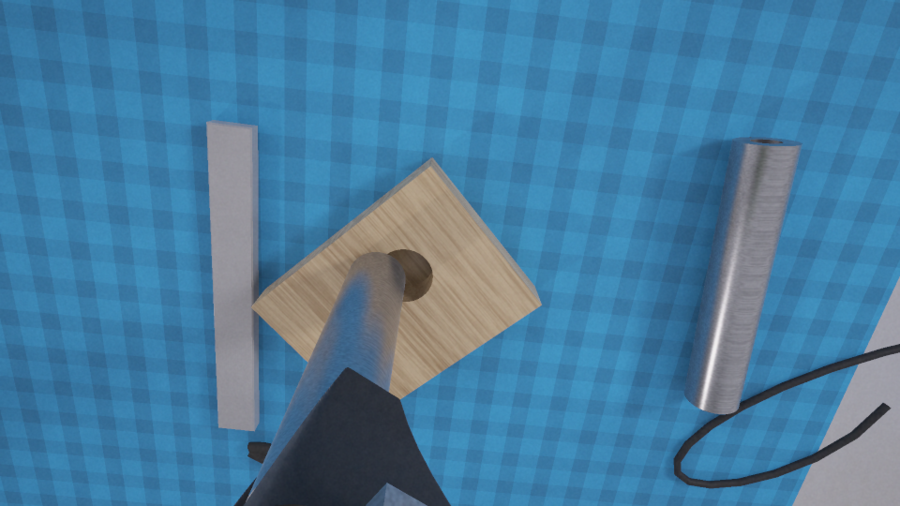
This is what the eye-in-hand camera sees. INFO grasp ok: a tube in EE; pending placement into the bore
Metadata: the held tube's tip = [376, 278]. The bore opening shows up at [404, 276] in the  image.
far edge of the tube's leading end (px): [370, 304]
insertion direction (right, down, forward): [0.00, -0.36, 0.93]
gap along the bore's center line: 2.1 mm
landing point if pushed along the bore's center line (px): [377, 276]
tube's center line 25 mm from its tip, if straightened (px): [367, 307]
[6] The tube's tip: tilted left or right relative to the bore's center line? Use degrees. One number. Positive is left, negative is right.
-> 1
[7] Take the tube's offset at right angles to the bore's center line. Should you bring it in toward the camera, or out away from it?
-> In toward the camera
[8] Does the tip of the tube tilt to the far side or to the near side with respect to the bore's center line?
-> far side
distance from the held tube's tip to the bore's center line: 10.7 mm
